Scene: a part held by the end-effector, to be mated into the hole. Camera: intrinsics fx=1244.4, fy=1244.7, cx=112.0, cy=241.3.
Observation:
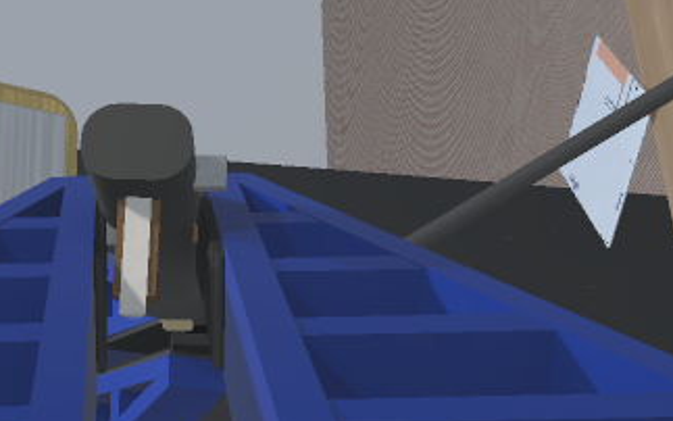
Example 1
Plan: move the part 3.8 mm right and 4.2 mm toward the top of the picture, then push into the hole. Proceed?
Not yet. Swing the part's back end 5° right, pivoting on its tip. Turn it 2° counterclockwise, as seen from its back end. Then make that move, and guide it straight in.

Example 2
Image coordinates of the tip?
(178, 326)

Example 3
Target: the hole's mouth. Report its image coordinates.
(198, 329)

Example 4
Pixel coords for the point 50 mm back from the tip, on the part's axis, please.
(149, 198)

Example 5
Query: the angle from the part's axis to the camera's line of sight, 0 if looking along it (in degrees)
14°

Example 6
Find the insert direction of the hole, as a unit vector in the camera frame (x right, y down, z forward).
[0.01, 0.29, 0.96]

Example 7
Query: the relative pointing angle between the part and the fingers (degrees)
36°

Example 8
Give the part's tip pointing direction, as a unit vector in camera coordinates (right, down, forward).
[0.10, 0.30, 0.95]

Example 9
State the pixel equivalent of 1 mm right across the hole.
6.9

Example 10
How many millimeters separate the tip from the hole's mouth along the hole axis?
Unclear when looking along the axis: roughly 7 to 26 mm. A look from the side would help.

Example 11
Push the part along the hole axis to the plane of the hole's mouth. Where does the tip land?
(172, 357)

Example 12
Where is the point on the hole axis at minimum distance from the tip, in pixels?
(207, 295)

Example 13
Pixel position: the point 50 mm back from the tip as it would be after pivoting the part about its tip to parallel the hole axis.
(199, 204)
